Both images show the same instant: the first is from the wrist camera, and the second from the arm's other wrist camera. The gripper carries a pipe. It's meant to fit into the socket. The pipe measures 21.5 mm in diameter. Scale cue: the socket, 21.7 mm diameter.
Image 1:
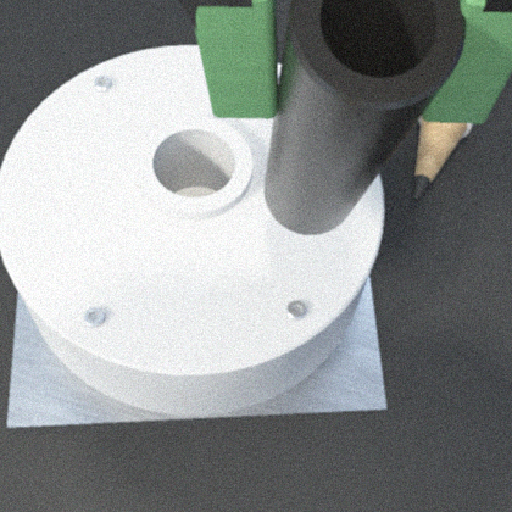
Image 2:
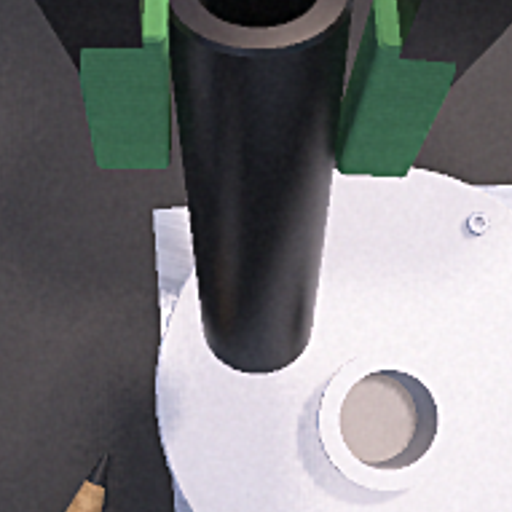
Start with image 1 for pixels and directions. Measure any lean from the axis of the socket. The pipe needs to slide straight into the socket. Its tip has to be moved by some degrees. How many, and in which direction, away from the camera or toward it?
20 degrees, toward the camera.
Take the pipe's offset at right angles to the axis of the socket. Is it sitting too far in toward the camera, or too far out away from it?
Too far in toward the camera
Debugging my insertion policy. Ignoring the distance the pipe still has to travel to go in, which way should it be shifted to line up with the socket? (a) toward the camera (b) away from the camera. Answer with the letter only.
b
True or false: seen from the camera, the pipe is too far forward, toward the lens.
True
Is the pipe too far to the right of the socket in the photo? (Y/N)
Y
